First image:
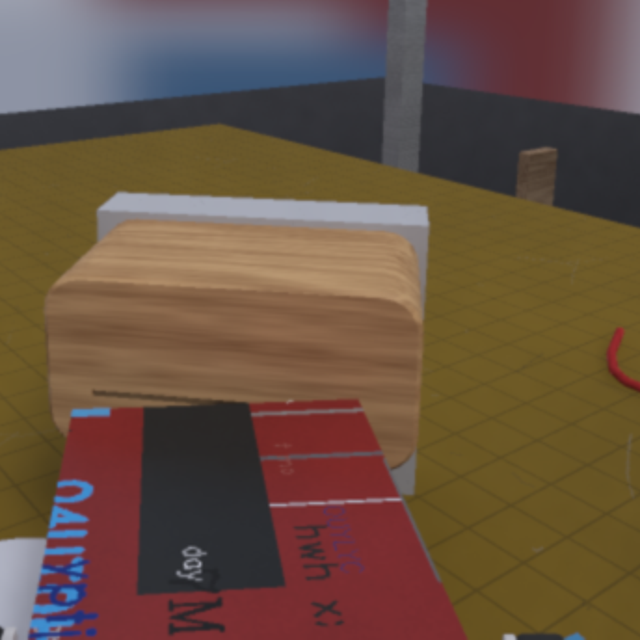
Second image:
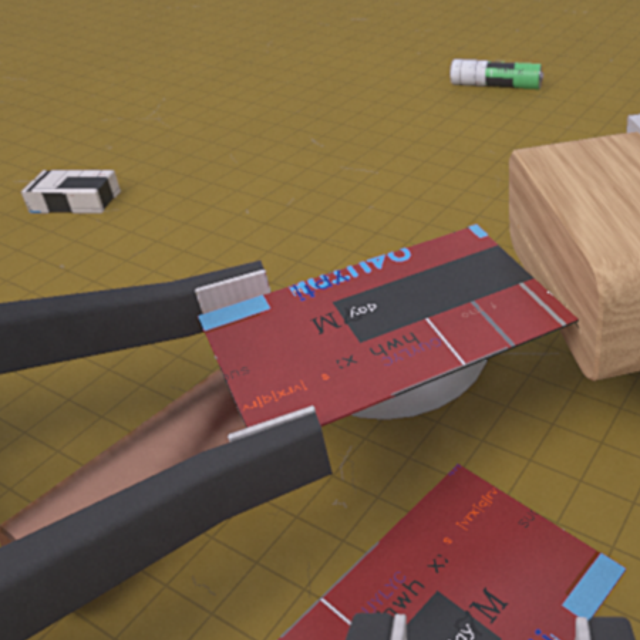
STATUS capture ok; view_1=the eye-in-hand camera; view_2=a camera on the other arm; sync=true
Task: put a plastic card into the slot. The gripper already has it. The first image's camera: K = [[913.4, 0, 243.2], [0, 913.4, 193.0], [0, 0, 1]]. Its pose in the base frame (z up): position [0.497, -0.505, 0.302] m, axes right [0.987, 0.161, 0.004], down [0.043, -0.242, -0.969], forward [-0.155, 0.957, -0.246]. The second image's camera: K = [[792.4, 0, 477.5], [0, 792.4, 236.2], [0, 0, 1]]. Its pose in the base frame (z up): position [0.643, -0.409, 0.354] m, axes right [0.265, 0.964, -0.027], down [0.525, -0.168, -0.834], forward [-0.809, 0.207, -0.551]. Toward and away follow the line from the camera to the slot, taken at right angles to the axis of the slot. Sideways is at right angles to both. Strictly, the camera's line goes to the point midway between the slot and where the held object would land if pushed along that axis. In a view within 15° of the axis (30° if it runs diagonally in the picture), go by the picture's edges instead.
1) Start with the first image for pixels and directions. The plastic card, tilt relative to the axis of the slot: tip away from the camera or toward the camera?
Away
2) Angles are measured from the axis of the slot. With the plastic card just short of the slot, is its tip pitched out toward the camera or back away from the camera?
Back away from the camera
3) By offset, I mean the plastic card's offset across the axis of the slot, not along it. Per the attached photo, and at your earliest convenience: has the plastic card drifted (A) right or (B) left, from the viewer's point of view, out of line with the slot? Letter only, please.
B
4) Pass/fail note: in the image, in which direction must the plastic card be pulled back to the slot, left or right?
Right
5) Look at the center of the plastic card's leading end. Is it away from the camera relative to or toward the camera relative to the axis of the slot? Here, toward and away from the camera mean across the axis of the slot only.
Toward
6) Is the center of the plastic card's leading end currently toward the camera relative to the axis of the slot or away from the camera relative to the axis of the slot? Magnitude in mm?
Toward, 2.7 mm
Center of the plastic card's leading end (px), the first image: (217, 405)
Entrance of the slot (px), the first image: (224, 403)
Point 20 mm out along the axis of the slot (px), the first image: (204, 455)
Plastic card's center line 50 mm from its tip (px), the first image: (239, 577)
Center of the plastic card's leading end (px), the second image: (523, 268)
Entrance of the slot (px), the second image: (546, 273)
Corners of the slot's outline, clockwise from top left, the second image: (518, 225), (579, 327), (579, 330), (518, 228)
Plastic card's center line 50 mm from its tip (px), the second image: (361, 327)
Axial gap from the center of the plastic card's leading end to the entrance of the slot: 6.8 mm
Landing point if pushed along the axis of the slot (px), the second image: (546, 264)
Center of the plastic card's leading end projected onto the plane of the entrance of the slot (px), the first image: (223, 389)
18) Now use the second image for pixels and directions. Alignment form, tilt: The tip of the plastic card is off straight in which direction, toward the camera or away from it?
The tip is off straight by 12° away from the camera.
